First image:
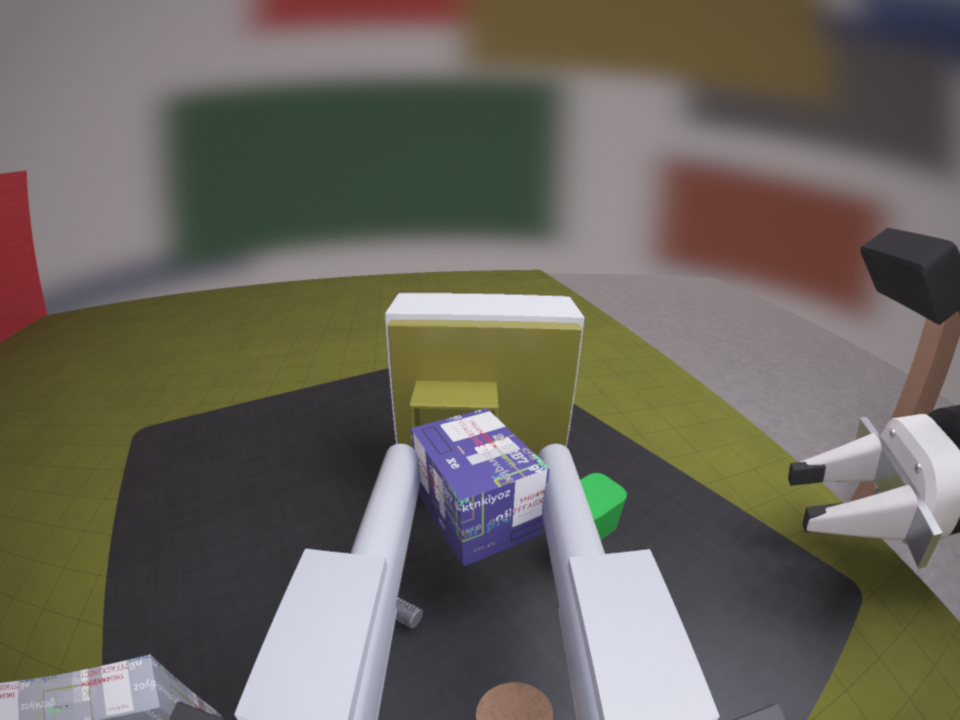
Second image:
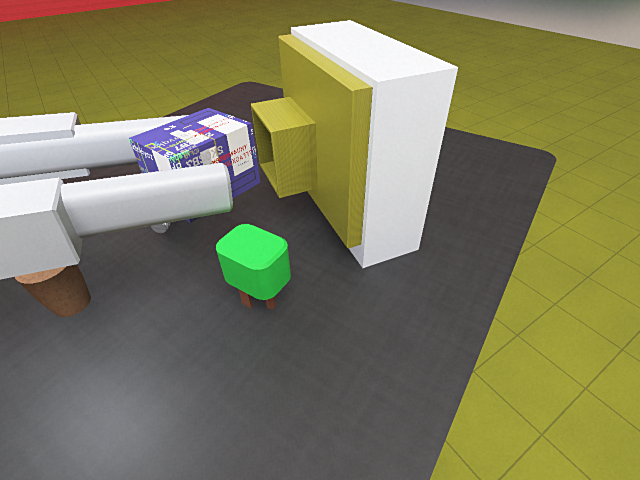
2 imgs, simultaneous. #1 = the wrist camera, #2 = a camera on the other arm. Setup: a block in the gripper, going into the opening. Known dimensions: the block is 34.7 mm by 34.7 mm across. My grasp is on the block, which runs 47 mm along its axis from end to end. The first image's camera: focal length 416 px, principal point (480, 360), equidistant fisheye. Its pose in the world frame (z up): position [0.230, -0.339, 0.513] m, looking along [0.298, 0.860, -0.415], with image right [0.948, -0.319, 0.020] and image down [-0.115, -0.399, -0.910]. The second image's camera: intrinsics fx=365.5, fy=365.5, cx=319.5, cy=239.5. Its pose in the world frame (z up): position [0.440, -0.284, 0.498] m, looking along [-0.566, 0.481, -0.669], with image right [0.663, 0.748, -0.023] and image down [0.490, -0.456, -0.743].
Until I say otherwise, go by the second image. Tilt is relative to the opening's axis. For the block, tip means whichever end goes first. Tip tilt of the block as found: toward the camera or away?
As found, the tip is tilted 25° away from the camera.
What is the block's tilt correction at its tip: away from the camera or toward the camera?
The tip needs 25° toward the camera.
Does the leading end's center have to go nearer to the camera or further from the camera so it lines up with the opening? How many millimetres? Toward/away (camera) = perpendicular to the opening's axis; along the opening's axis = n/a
further, 2.9 mm
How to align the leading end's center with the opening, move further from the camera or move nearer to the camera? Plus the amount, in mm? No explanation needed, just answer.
further, 2.9 mm
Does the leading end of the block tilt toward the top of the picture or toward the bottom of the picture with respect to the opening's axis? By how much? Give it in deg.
up, 11 degrees
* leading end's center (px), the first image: (451, 451)
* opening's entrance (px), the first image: (454, 442)
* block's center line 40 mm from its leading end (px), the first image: (496, 507)
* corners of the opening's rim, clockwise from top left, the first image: (413, 408), (494, 410), (491, 472), (418, 470)
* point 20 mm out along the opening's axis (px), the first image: (451, 468)
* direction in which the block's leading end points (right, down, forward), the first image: [-0.46, -0.36, 0.81]
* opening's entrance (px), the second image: (264, 150)
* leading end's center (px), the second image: (234, 145)
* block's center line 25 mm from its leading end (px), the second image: (197, 163)
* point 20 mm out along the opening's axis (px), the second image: (230, 158)
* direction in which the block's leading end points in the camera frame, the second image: [0.64, -0.51, 0.58]
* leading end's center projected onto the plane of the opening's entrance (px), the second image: (263, 139)
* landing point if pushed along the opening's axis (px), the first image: (453, 430)
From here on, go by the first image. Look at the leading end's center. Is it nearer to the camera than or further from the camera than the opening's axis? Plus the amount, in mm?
nearer, 6.8 mm
